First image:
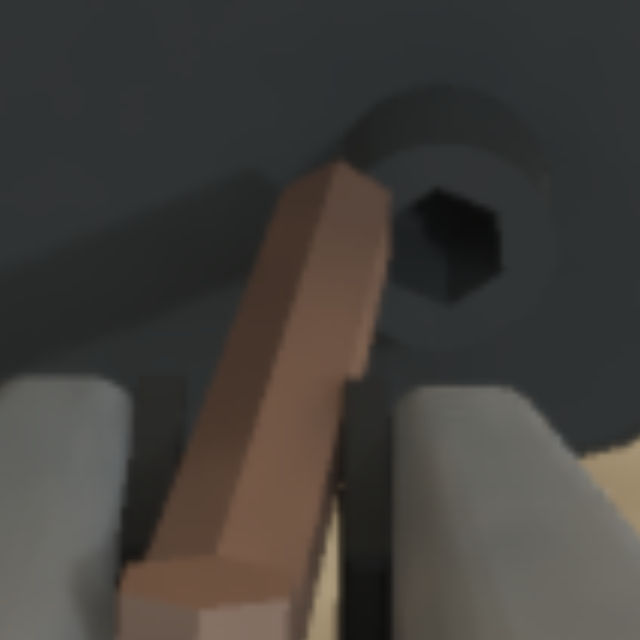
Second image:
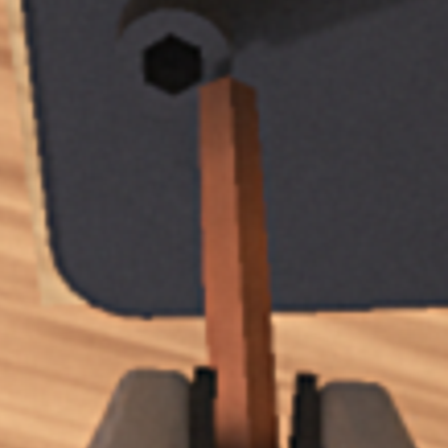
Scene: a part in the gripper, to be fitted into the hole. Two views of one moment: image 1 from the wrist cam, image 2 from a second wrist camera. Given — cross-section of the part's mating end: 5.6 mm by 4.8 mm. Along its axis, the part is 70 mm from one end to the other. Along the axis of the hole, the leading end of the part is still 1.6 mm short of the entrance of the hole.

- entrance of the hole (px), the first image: [443, 247]
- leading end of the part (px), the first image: [336, 219]
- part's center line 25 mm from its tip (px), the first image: [300, 344]
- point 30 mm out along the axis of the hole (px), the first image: [463, 577]
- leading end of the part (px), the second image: [227, 98]
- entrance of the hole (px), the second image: [172, 65]
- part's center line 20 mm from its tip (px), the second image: [235, 257]
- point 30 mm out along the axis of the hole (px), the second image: [156, 234]
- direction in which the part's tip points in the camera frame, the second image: [-0.02, -0.71, 0.70]
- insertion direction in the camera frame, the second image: [0.03, -0.53, 0.85]
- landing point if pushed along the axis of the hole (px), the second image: [227, 90]
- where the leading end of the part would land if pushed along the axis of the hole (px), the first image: [336, 204]
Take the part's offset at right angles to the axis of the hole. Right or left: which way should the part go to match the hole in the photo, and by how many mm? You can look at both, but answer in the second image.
Left, 4.9 mm
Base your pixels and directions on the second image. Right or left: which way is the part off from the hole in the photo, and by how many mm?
Right, 4.9 mm
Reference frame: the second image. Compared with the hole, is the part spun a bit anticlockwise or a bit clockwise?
clockwise
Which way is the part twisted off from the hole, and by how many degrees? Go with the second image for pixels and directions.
Clockwise, 7°
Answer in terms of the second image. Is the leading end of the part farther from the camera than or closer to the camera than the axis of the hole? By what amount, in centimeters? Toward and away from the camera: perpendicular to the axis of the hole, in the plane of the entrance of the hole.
0.20 cm farther
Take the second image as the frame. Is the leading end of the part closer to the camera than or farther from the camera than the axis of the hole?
farther
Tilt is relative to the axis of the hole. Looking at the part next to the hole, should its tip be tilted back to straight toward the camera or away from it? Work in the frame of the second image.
Its tip should be tilted back away from the camera.
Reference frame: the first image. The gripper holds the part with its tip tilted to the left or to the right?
The tip is tilted to the right.
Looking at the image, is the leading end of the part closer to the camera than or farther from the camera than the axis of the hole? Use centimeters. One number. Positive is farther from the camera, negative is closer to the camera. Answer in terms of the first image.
-0.23
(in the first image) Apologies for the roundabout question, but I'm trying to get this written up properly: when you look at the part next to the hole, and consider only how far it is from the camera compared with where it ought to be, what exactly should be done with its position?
Move it farther from the camera
